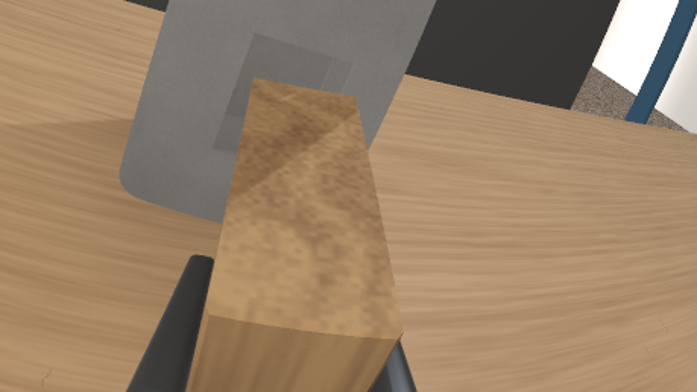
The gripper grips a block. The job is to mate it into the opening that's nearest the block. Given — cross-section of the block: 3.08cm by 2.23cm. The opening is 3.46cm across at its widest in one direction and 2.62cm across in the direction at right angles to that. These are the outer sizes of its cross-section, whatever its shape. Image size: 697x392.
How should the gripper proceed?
Swing the block's tail end 4° right, pivoting on its tip. Roll it 8° clockwise, as seen from its tail end. Then guide it straight in.

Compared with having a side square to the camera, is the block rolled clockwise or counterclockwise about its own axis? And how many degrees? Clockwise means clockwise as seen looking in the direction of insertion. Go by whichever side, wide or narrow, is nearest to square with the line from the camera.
10° clockwise

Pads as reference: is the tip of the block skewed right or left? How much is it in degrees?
0°

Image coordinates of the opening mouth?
(281, 109)

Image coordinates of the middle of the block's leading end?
(289, 146)

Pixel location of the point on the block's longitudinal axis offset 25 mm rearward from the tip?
(286, 213)

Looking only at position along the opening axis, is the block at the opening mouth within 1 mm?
No

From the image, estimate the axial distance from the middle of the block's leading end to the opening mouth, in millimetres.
17

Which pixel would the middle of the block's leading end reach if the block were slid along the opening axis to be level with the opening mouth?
(286, 112)

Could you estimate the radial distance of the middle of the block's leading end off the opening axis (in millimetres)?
2
